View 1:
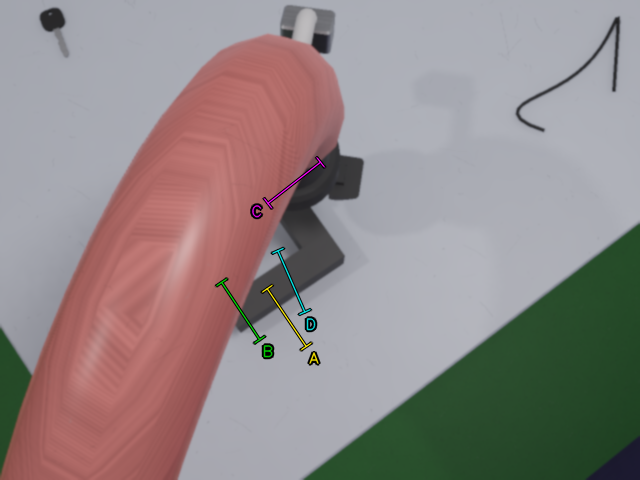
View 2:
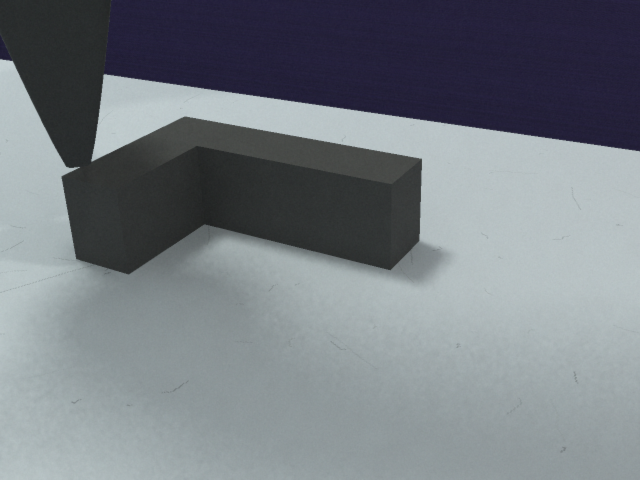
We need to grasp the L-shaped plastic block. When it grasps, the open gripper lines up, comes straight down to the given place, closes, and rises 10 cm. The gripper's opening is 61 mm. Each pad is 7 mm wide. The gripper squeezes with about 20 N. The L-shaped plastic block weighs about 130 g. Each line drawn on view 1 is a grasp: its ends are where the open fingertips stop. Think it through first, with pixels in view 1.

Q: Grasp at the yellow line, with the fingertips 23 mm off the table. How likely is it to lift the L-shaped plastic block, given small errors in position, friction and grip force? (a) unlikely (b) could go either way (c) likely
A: Open fingertips: (267, 288) and (306, 346)
Way in: a finger hits the L-shaped plastic block at (268, 283).
Answer: a
